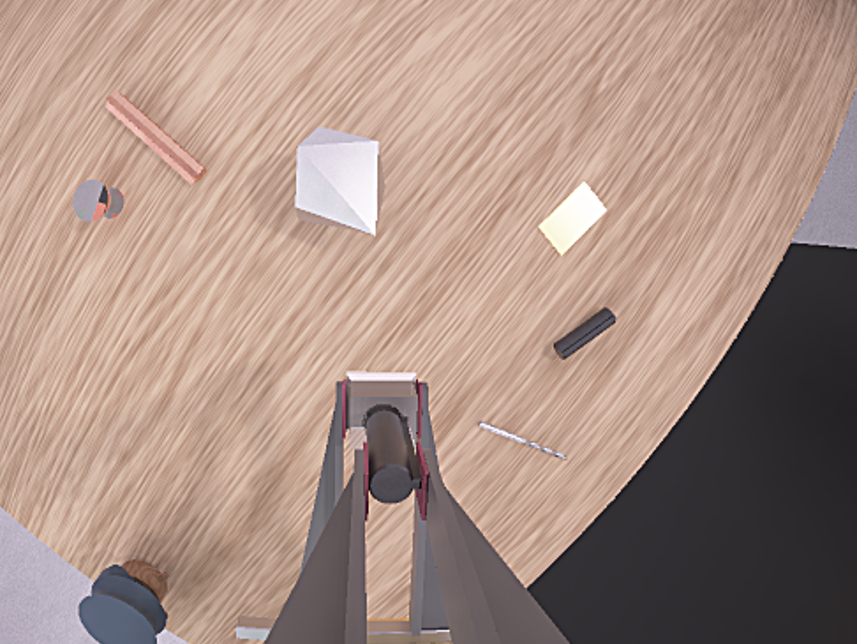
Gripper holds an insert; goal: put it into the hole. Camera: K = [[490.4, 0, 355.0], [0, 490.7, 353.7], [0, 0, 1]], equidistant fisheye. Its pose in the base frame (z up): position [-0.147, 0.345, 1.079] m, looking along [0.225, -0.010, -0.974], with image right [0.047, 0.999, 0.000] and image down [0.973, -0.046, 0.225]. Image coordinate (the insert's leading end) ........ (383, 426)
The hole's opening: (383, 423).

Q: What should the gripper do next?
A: It's lined up and straight, so slide it straight in.

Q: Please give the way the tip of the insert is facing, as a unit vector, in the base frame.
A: [0.00, 0.01, -1.00]

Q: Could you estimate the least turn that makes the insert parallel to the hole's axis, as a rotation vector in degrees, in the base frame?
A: [0, 0, 0]

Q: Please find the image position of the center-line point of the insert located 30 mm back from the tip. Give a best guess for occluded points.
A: (389, 473)

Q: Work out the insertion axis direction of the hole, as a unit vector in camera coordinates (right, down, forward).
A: [0.01, -0.23, 0.97]

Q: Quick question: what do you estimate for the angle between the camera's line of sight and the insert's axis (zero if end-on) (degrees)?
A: 22°

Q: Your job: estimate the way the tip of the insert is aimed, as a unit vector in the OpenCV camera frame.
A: [0.01, -0.23, 0.97]

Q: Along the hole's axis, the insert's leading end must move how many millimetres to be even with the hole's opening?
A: 2 mm

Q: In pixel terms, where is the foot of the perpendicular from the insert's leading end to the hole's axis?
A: (383, 426)

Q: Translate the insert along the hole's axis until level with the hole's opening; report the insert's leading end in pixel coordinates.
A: (383, 423)
